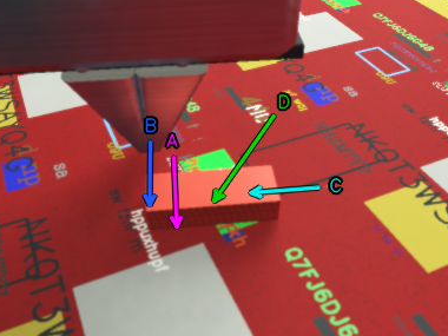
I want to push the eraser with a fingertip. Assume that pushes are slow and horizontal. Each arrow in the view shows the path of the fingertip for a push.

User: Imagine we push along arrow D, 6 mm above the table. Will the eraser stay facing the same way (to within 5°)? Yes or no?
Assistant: No
